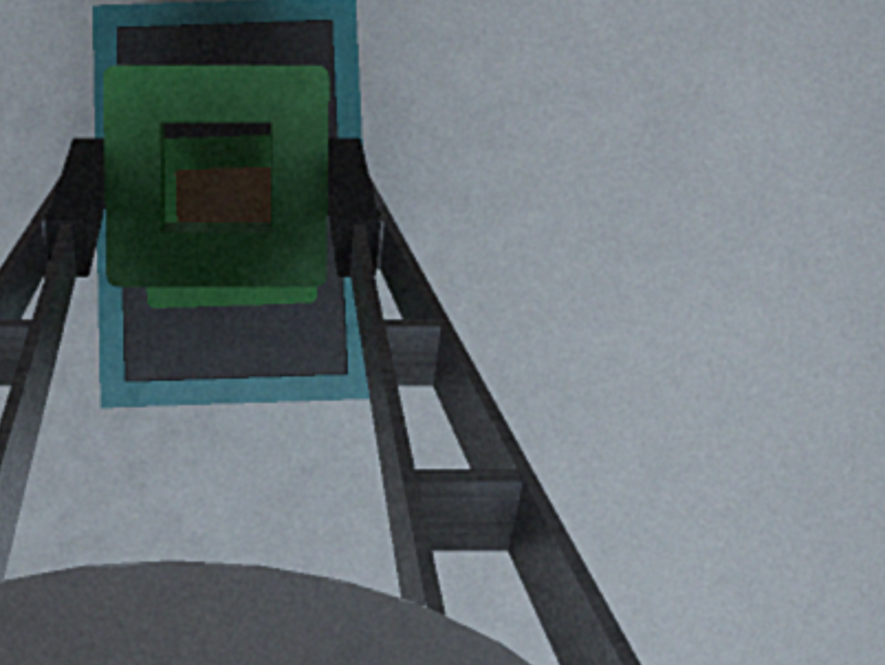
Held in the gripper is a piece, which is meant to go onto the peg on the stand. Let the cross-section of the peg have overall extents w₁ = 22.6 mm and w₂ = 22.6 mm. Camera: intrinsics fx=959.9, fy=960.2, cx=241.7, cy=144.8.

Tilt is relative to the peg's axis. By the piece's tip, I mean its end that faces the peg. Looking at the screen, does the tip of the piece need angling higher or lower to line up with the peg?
Lower
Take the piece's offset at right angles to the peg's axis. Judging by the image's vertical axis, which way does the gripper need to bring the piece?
Down
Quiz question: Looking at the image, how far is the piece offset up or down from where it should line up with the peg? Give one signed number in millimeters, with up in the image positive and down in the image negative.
+10.0 mm
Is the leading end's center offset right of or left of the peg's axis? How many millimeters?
left, 1.5 mm
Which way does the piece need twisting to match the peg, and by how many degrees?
Counterclockwise, 2°
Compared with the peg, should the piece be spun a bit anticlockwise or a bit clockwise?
anticlockwise
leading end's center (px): [217, 170]
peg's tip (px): [225, 217]
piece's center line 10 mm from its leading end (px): [216, 177]
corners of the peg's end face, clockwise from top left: [175, 170], [272, 166], [276, 265], [178, 268]
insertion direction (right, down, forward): [0.01, 0.09, 1.00]
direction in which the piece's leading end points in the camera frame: [0.00, -0.11, 0.99]
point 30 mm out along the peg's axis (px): [222, 214]
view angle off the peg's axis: 2 degrees
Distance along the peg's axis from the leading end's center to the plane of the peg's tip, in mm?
Can't tell exactly from nearly end-on: about 0 to 20 mm. A side view would settle it.
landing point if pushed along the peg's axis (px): [219, 174]
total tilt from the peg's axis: 12 degrees
